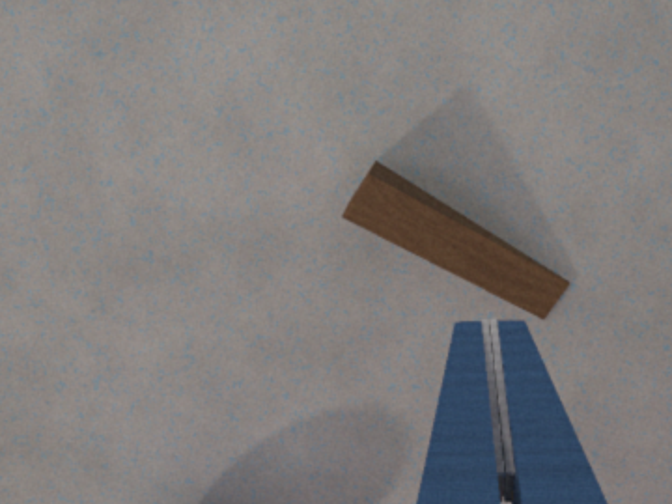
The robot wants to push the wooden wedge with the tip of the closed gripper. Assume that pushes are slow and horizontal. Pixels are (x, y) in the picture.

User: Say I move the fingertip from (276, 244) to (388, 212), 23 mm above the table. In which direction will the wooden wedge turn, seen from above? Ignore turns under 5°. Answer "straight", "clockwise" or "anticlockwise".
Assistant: clockwise
